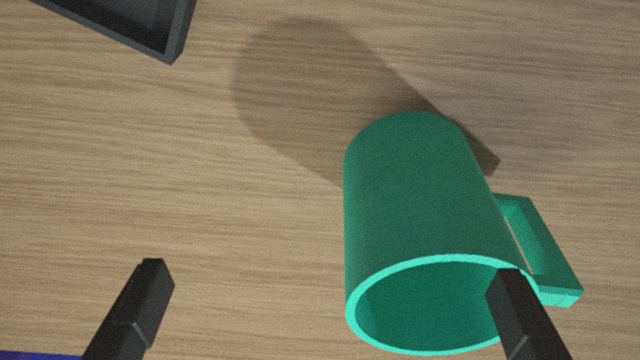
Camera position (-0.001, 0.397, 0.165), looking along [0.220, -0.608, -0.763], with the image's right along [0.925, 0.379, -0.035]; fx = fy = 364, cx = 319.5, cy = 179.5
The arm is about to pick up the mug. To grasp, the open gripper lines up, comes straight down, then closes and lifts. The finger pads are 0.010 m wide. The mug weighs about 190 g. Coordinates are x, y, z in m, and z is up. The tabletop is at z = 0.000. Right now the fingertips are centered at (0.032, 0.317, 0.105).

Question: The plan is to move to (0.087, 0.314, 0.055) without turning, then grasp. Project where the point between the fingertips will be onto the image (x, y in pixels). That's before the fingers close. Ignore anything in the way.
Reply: (447, 215)

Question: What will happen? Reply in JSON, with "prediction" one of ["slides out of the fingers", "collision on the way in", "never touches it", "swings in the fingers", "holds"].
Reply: {"prediction": "holds"}

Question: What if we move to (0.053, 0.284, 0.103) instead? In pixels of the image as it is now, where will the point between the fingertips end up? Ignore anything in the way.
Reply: (345, 338)

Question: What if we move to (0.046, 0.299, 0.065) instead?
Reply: (344, 226)

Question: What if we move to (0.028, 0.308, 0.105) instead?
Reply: (303, 290)

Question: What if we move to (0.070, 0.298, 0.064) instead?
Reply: (394, 240)

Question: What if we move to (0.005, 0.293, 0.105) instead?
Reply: (214, 296)

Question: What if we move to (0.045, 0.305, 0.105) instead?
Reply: (351, 309)

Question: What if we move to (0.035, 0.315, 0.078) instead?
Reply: (335, 216)
